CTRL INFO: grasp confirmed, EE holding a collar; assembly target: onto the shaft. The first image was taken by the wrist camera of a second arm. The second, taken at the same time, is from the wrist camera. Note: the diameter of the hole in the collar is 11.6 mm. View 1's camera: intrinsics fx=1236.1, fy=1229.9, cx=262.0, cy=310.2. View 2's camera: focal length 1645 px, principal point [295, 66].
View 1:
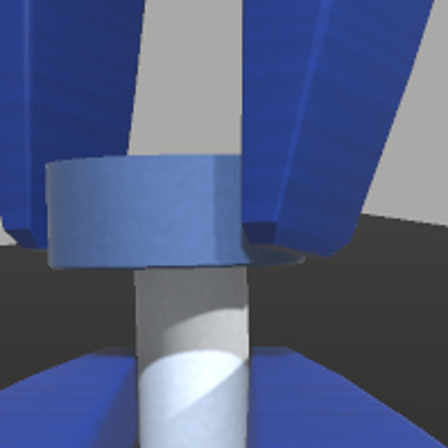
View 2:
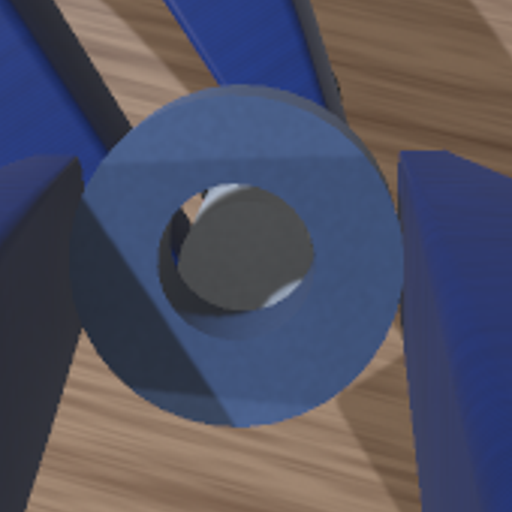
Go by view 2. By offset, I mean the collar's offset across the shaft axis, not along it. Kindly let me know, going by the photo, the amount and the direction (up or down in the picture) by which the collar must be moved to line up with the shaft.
Down, 2.6 mm
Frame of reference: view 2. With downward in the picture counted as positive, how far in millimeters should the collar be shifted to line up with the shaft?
+2.6 mm
